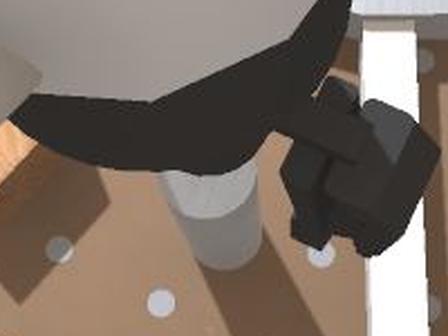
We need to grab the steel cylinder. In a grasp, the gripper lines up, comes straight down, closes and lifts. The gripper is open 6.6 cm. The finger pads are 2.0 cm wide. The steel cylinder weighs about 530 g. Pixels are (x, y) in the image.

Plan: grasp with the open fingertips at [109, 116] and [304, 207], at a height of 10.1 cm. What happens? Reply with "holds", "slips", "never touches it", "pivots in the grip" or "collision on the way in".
never touches it
